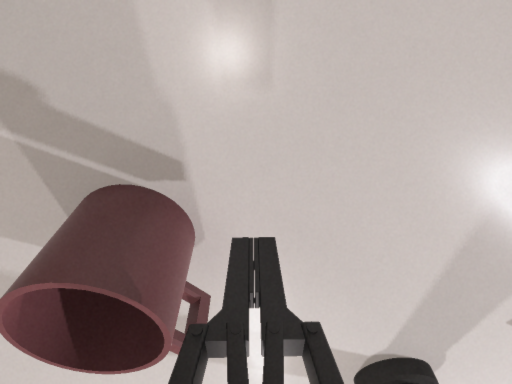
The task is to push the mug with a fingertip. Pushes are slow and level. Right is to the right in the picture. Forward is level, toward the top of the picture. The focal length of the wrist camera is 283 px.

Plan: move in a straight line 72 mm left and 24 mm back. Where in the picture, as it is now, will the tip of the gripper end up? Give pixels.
(135, 275)

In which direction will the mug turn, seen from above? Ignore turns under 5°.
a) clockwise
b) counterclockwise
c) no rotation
c

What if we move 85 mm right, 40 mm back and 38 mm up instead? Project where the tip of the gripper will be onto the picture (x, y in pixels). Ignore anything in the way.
(413, 347)

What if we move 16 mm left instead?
(226, 245)

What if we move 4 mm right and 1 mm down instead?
(260, 244)
